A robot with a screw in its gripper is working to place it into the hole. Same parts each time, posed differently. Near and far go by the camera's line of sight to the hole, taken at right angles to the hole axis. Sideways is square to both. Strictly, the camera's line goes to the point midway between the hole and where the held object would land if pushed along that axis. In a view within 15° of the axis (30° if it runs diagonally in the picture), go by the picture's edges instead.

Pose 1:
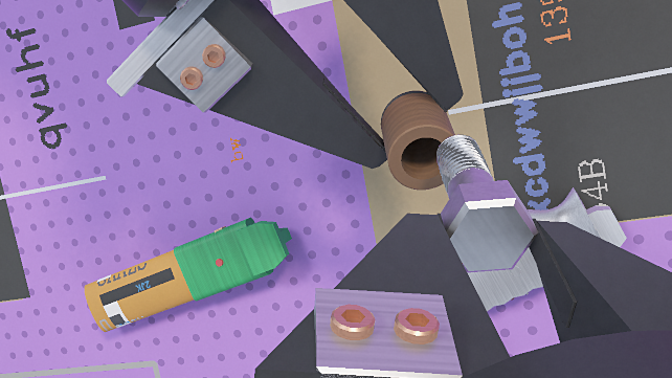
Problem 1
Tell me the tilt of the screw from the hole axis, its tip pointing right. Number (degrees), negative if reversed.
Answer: 0.0

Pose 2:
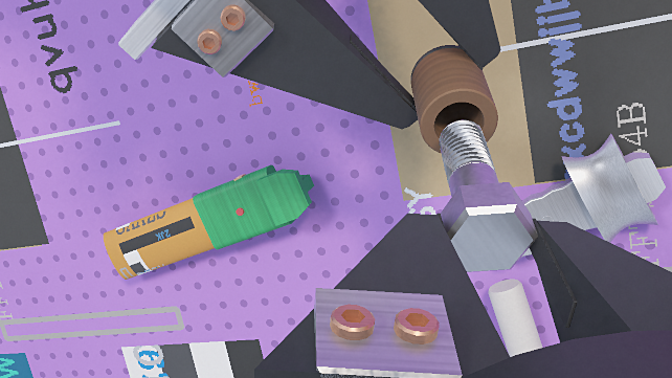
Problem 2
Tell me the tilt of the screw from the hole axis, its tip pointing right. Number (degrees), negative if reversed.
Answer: 0.0

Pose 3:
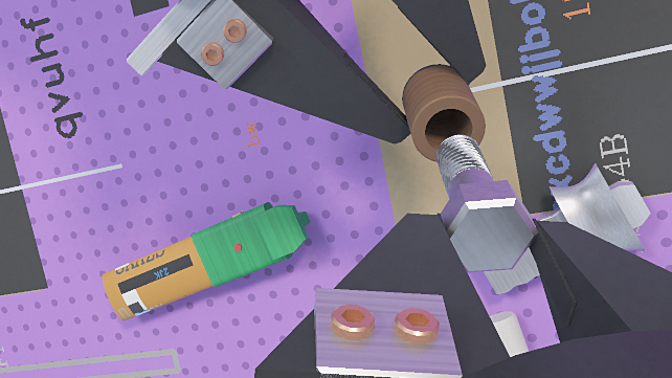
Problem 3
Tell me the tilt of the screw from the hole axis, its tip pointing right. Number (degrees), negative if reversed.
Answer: 0.0

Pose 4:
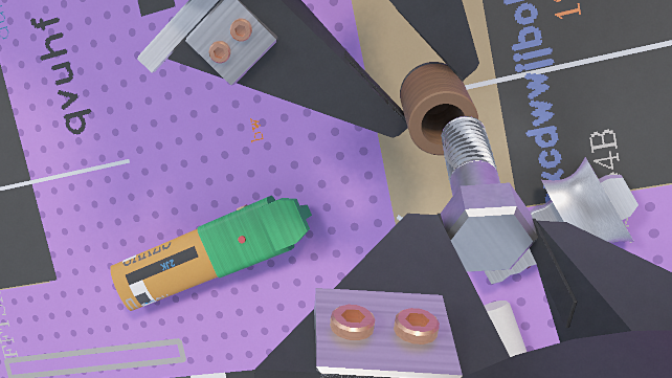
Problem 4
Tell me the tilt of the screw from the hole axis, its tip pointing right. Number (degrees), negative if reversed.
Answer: +4.9
